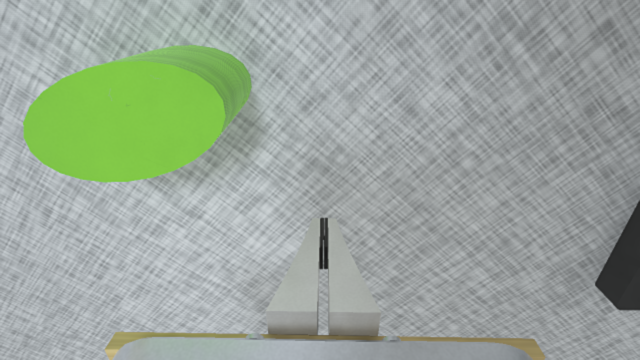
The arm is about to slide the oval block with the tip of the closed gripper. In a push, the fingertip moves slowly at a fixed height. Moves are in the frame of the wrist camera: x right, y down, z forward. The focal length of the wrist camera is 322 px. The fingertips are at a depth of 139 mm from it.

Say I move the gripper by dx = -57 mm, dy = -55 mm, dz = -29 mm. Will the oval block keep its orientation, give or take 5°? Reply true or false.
false

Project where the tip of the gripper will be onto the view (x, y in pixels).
[156, 79]

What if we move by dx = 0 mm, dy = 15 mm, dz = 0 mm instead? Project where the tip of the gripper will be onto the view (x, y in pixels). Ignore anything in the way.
[324, 264]

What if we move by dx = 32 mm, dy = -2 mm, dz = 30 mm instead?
[384, 216]
